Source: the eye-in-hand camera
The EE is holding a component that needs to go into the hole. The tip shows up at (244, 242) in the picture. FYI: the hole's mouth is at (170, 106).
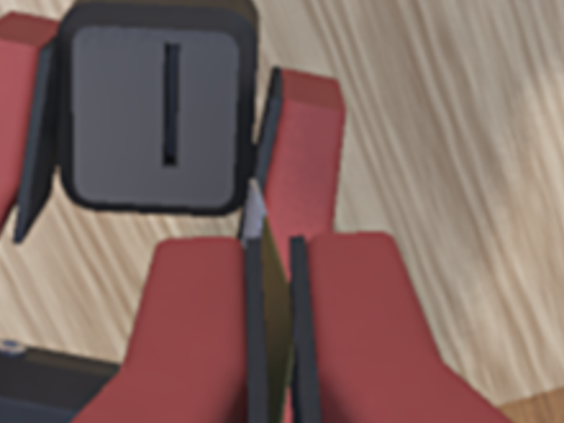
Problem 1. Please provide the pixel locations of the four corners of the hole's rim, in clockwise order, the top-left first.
(166, 45), (177, 45), (175, 166), (164, 165)

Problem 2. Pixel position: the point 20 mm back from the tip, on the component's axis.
(267, 323)

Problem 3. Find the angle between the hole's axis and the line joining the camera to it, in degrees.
16

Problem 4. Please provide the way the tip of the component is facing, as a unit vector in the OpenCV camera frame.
[-0.10, -0.44, 0.89]

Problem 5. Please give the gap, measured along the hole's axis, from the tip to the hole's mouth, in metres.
0.025

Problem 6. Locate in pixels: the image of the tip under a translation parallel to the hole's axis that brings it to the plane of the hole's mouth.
(249, 168)

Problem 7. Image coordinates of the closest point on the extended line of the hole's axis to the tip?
(152, 173)

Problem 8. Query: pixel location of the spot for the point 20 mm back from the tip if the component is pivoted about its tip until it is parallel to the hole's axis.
(239, 323)

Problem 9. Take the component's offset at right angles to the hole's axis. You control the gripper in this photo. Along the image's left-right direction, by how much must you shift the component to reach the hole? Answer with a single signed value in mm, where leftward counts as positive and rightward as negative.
+11 mm

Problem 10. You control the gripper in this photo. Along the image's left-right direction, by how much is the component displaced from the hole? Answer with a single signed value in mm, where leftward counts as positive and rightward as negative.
-11 mm

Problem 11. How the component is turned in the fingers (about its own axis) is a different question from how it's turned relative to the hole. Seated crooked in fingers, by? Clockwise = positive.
+9°

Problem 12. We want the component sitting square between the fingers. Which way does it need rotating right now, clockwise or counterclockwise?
It needs rotating counterclockwise, by 9°.

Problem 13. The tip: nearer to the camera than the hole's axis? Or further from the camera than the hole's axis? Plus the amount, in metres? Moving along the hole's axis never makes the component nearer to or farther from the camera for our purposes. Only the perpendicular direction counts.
0.006 m further

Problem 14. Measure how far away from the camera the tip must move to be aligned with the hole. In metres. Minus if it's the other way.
-0.006

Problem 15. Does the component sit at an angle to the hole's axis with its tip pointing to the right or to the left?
Left

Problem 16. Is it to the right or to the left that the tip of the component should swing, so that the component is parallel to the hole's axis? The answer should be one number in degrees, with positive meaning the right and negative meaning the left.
7

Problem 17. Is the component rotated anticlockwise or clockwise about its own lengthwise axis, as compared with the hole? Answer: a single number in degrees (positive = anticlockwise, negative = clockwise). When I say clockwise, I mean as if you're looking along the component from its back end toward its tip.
-5

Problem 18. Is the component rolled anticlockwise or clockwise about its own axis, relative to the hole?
Clockwise
